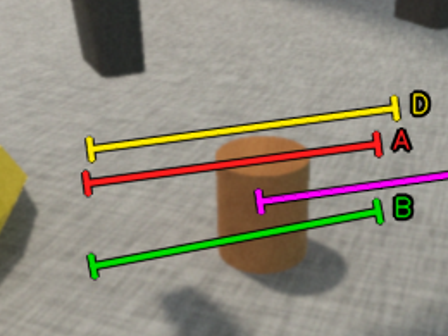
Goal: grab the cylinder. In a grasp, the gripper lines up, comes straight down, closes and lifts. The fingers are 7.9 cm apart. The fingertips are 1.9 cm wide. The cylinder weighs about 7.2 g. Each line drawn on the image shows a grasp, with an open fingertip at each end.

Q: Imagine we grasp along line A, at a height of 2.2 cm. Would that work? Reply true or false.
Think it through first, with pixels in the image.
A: Open fingertips: (86, 183) and (377, 144)
Way in: clear.
The fingers overlap it by 0.6 cm from their tips.
Width at the pads: 2.3 cm
Once gripped, the pads press on it about 5° from head-on.
Weight: about 7.2 g
Center of mass: (262, 202), 0.6 cm horizontally from the middle of where it's gripped
The pads can hold that.
Answer: true
